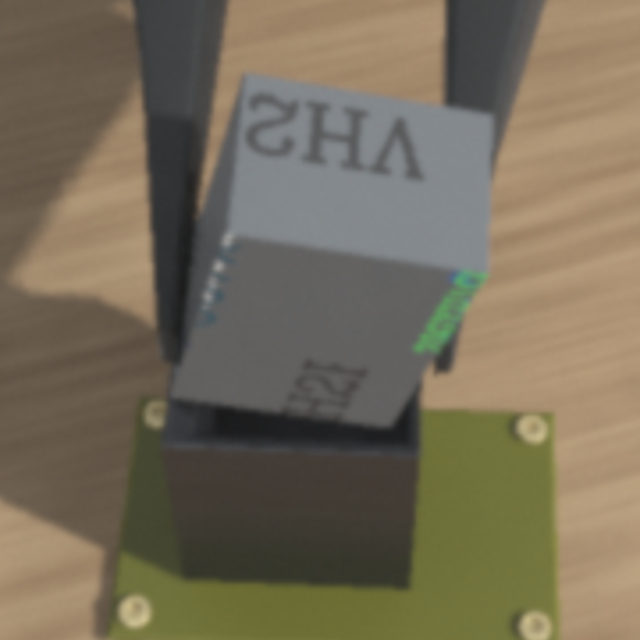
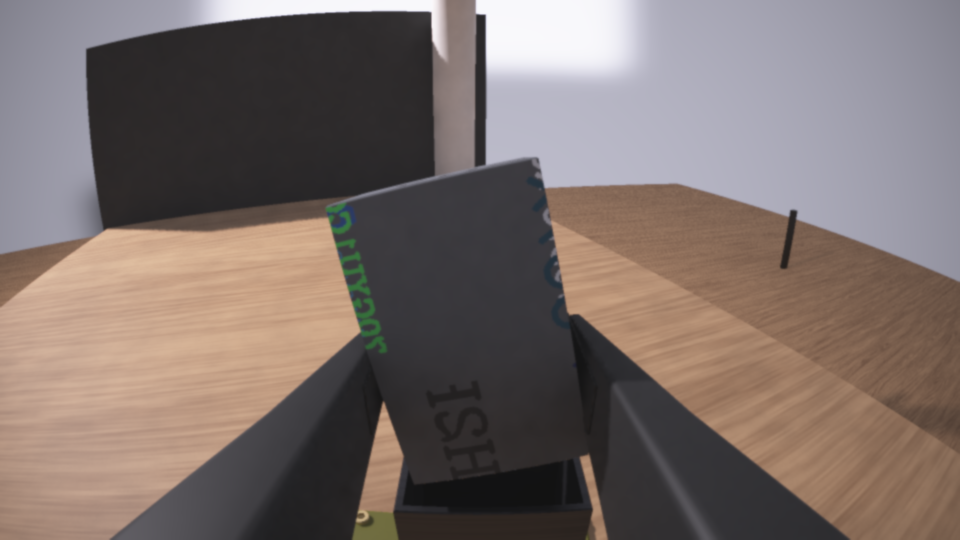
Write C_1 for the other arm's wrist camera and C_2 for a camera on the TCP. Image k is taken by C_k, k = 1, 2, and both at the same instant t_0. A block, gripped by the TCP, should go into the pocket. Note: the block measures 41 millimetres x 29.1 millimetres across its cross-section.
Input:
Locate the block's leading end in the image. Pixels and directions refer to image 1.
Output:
x=287, y=340

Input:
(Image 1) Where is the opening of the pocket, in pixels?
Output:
x=296, y=365

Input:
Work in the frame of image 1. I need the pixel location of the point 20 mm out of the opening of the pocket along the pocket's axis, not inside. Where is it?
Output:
x=294, y=309

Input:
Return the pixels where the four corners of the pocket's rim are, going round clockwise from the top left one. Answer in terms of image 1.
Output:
x=190, y=290, x=414, y=299, x=409, y=445, x=172, y=435

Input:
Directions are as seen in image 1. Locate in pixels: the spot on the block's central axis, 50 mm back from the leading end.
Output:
x=343, y=218

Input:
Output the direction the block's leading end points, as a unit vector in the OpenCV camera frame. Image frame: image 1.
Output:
[-0.23, 0.49, 0.84]

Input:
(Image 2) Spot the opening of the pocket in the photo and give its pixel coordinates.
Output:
x=492, y=462

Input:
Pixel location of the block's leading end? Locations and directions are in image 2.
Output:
x=498, y=437

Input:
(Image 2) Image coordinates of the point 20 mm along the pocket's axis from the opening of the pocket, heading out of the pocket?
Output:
x=493, y=403

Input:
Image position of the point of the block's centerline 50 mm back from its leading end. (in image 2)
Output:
x=453, y=248

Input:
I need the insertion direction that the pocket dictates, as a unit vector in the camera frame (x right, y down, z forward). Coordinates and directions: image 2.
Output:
[0.00, 0.94, 0.35]

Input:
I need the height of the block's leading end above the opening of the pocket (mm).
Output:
8.9 mm

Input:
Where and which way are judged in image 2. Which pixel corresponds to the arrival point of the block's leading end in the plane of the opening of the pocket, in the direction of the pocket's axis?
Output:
x=498, y=462

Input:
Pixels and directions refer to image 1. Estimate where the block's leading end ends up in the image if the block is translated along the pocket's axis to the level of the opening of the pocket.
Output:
x=288, y=365

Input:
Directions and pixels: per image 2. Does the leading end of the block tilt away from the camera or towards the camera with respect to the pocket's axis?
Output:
Towards

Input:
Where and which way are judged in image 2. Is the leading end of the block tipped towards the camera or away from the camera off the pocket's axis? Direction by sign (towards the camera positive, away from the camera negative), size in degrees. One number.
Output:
+6

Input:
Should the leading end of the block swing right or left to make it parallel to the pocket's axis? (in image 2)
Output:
Left

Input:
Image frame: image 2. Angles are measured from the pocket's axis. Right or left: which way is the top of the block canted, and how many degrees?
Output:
Left, 13 degrees
